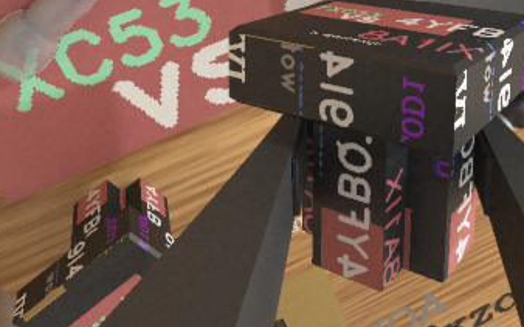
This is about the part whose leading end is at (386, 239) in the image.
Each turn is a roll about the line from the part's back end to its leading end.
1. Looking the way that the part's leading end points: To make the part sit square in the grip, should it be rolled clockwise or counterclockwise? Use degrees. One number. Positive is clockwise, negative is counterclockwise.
-30

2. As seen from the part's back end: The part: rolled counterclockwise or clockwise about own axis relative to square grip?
clockwise

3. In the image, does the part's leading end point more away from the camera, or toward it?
away
